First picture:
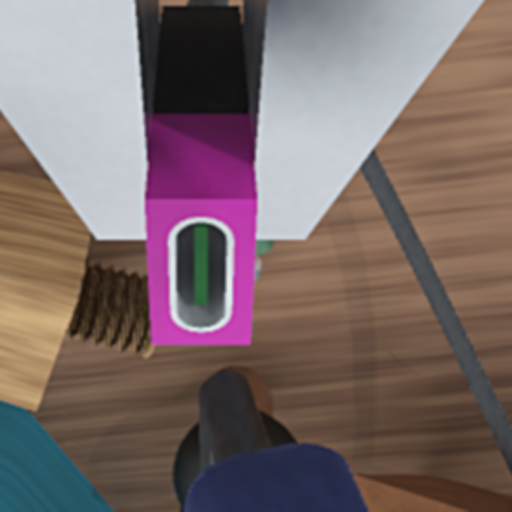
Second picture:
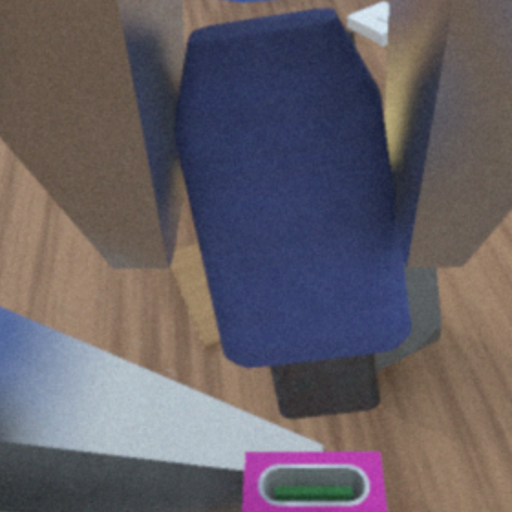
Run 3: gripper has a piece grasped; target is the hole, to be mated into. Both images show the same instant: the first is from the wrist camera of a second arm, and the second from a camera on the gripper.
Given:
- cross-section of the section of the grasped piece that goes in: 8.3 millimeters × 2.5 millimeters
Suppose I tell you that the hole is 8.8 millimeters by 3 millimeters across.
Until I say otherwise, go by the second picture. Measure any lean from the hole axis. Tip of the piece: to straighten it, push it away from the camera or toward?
Away
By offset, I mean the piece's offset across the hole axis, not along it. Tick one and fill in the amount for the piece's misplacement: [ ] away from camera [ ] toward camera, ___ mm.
Away from camera, 1.2 mm
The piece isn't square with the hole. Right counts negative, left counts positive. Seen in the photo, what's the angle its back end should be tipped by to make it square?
-9.6°
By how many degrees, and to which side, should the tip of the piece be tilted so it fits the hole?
9.6° to the left
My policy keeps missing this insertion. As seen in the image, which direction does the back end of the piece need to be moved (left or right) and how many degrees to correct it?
Right, 9.6 degrees
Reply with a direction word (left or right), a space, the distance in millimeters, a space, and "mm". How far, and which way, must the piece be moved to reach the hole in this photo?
left 1.2 mm
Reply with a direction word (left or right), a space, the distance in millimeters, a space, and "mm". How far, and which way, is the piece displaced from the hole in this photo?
right 1.2 mm
